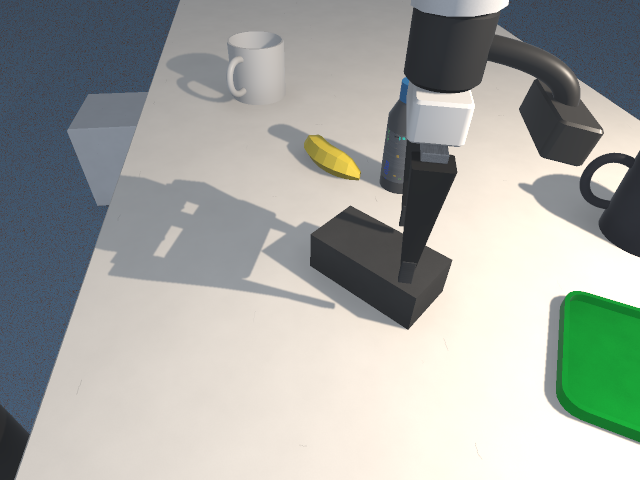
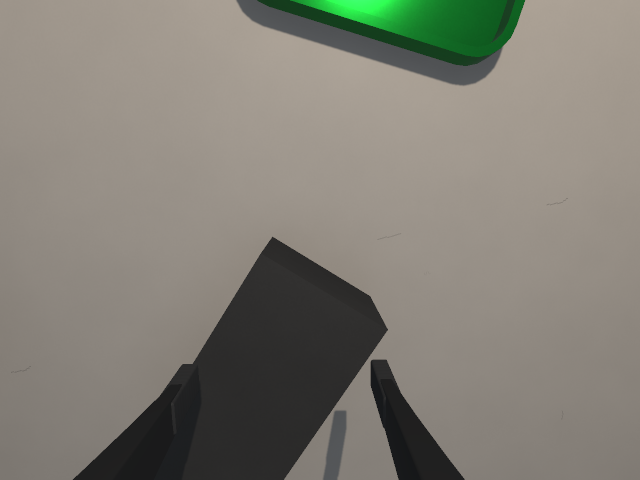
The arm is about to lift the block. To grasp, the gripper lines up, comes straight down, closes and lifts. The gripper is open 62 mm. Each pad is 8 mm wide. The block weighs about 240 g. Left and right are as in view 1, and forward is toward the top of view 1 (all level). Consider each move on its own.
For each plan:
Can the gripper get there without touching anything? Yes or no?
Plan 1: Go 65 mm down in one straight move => No
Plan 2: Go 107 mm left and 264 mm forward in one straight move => Yes
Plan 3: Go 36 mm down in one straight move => No
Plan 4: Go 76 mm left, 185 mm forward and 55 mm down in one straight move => No
